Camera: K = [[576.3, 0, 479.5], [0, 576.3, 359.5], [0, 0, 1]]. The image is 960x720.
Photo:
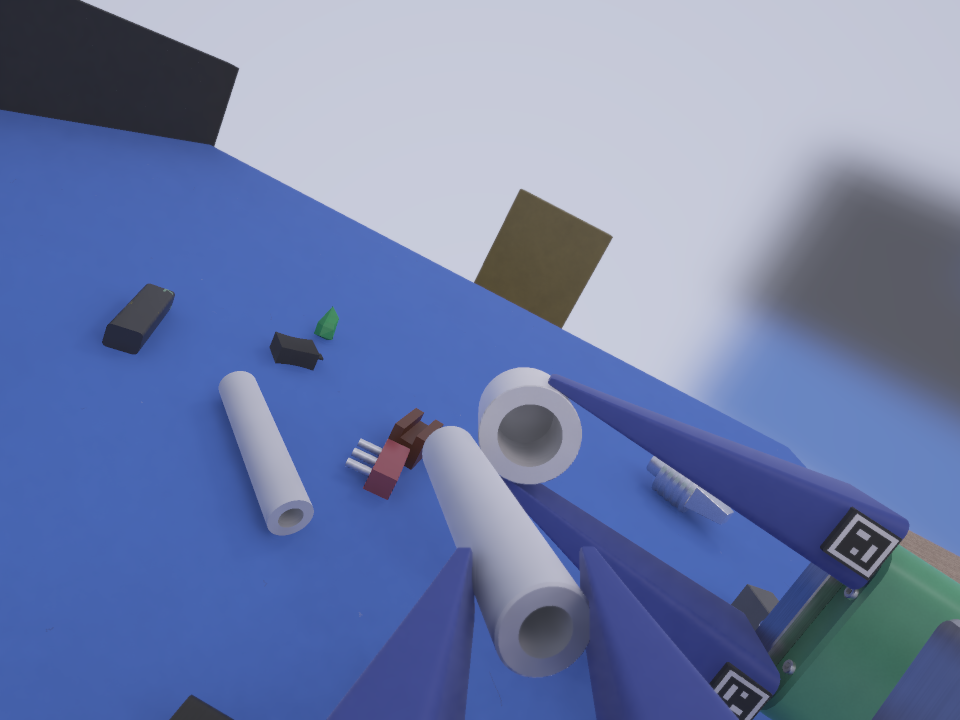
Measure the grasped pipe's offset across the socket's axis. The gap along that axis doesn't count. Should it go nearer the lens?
Yes
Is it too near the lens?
No
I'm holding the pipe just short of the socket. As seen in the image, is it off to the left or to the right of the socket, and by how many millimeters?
To the left, 29.2 mm
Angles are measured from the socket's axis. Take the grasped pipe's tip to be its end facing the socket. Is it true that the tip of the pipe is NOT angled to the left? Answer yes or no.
no
